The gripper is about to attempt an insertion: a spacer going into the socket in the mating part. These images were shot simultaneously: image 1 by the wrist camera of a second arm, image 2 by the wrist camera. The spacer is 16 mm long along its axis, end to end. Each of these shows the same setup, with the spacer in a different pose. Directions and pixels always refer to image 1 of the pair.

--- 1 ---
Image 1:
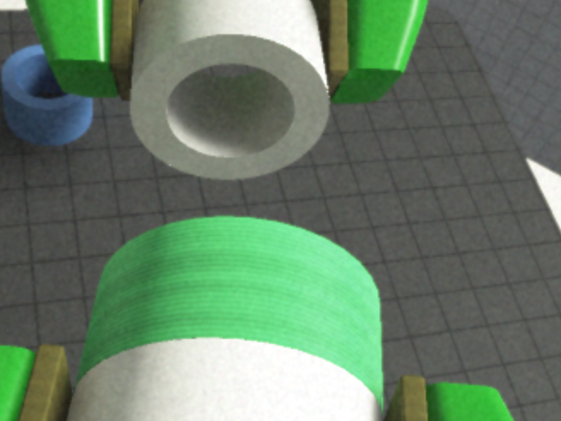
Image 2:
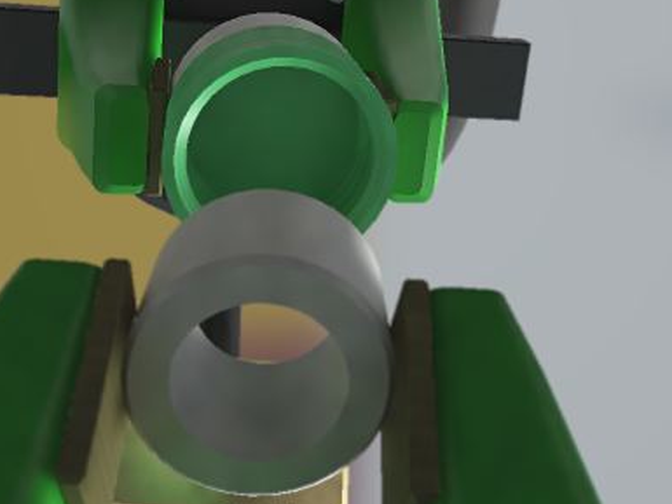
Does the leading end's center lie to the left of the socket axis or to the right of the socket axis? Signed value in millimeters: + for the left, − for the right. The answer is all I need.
4

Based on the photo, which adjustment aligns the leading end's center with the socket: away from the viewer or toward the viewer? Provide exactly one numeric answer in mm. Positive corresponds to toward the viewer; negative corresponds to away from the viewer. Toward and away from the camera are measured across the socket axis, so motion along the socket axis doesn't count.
-7
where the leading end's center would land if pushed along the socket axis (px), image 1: (211, 266)

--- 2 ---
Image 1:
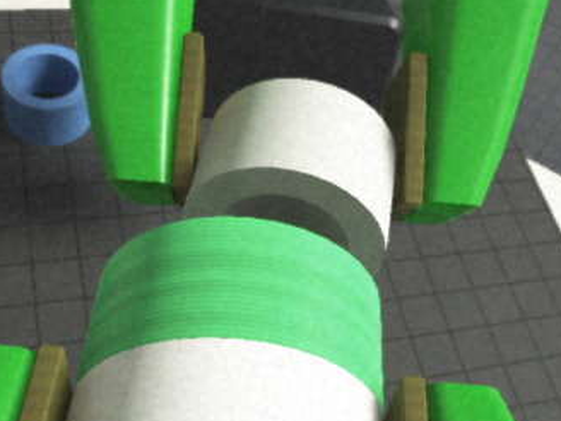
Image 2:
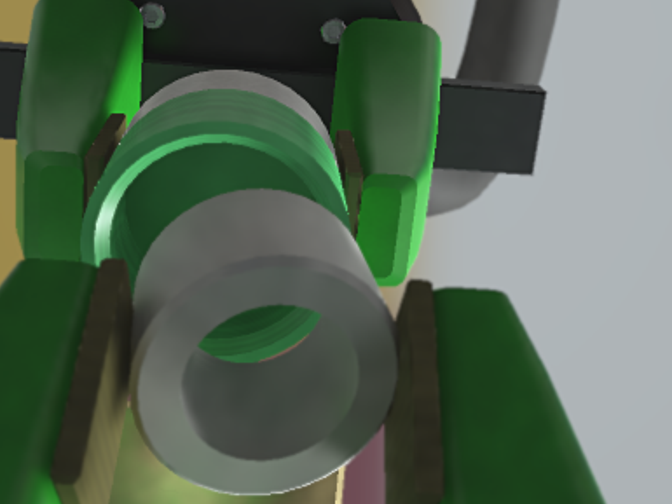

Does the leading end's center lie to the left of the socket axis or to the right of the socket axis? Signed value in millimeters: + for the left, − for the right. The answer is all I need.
-4

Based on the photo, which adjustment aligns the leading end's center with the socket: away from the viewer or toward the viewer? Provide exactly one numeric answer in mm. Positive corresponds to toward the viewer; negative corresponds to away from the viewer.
-1
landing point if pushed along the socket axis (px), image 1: (278, 306)

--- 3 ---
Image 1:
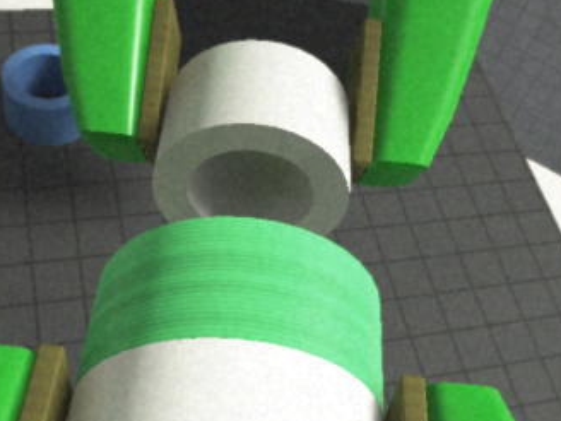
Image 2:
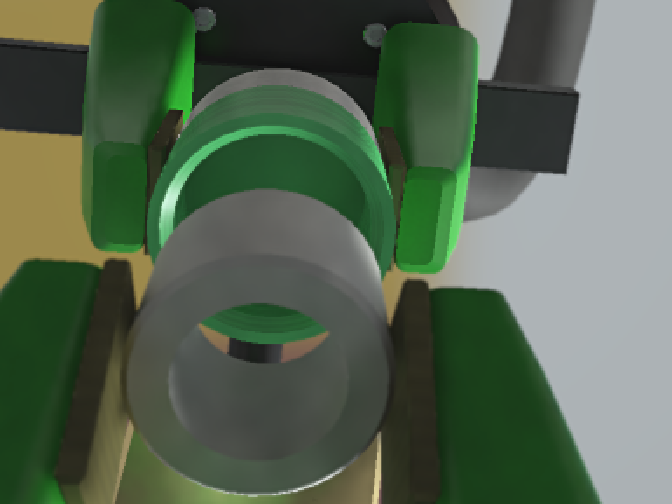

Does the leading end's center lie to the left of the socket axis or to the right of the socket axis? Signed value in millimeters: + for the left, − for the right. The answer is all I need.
0

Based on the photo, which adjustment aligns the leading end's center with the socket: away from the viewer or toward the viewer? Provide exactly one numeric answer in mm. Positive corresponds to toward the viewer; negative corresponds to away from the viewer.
0
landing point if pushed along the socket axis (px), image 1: (239, 307)
